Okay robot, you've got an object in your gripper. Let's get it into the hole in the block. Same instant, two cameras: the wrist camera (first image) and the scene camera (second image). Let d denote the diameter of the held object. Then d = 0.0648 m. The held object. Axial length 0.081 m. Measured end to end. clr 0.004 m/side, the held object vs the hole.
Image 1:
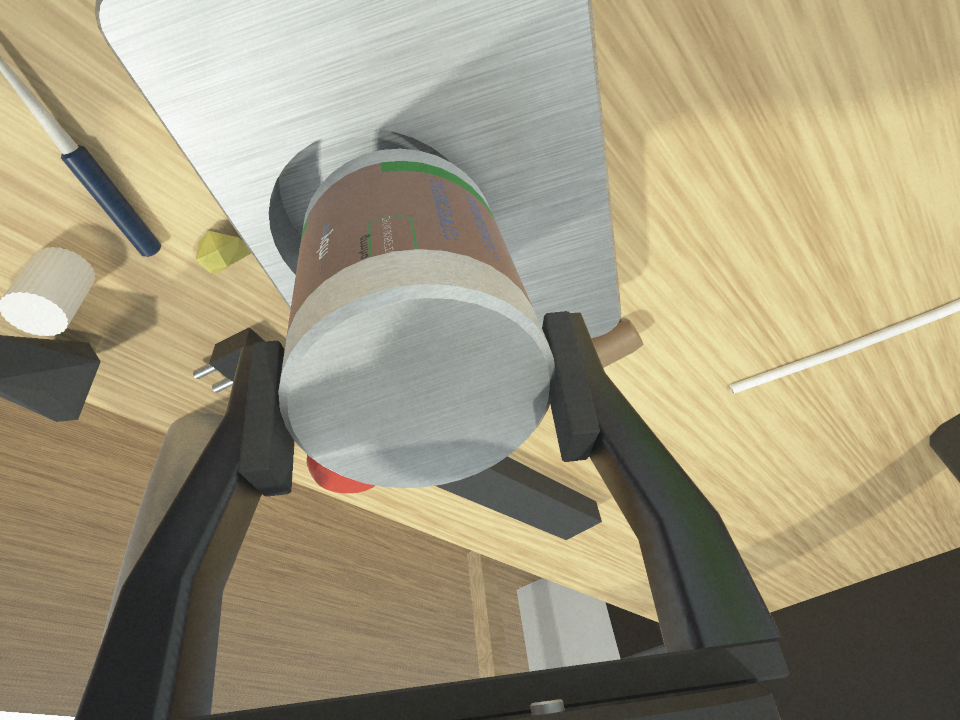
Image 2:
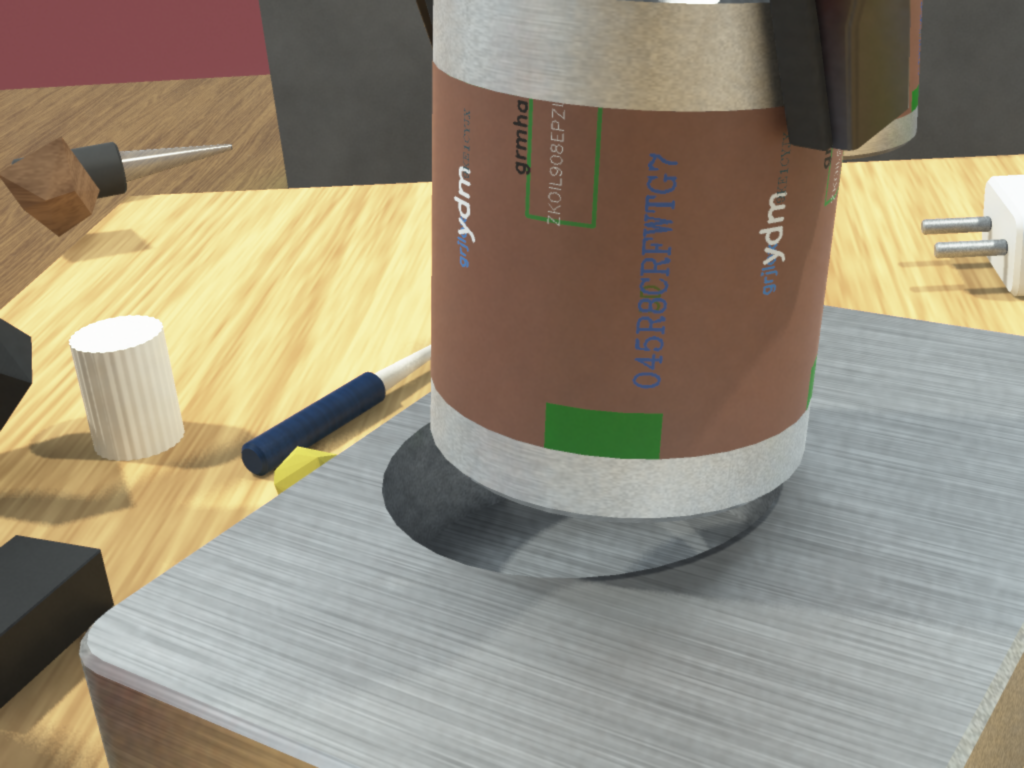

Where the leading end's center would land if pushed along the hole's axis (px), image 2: (618, 479)
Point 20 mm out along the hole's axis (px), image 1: (375, 264)
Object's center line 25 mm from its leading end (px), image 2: (624, 302)
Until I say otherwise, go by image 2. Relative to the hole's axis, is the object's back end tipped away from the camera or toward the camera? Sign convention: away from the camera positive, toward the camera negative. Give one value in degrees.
1
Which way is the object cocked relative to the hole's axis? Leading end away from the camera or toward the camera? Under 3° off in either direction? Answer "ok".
ok
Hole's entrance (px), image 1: (376, 230)
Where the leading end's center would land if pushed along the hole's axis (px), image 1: (400, 227)
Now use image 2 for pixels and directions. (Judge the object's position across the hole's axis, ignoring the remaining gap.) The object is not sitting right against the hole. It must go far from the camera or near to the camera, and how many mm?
Far from the camera, by 5.7 mm.
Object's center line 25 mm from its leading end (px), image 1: (406, 279)
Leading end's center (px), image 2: (615, 435)
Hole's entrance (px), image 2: (581, 465)
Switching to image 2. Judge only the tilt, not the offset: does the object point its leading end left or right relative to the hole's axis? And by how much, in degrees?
Left, 6°
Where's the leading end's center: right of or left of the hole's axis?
Right
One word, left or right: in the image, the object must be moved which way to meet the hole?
left
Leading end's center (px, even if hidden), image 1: (401, 241)
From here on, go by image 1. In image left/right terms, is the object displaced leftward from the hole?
No
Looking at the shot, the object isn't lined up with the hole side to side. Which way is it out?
Right
